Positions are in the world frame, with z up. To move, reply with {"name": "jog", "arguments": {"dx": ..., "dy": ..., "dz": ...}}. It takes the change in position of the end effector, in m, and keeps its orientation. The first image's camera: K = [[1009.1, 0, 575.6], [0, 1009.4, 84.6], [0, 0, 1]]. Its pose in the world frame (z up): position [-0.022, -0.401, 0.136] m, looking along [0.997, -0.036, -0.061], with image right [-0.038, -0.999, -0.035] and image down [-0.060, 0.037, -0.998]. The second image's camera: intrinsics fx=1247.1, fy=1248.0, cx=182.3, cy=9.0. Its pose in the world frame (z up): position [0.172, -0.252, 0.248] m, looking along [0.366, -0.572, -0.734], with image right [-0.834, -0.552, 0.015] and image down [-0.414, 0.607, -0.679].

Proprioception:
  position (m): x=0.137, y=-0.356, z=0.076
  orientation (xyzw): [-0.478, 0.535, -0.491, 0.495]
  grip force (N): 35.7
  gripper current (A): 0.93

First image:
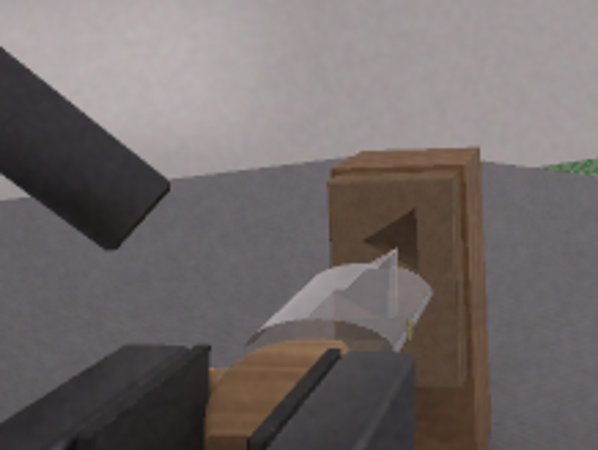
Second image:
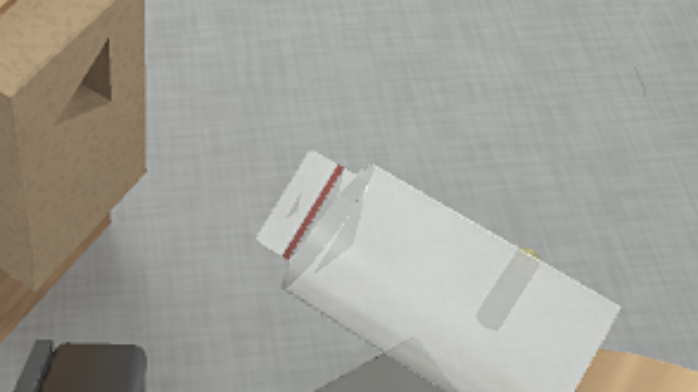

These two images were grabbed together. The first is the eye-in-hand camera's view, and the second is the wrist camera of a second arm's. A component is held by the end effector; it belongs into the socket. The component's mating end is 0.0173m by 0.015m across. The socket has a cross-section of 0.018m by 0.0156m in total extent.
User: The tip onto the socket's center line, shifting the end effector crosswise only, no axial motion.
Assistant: {"name": "jog", "arguments": {"dx": 0.000, "dy": 0.002, "dz": 0.002}}

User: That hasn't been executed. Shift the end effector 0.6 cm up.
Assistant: {"name": "jog", "arguments": {"dx": 0.000, "dy": 0.000, "dz": 0.006}}
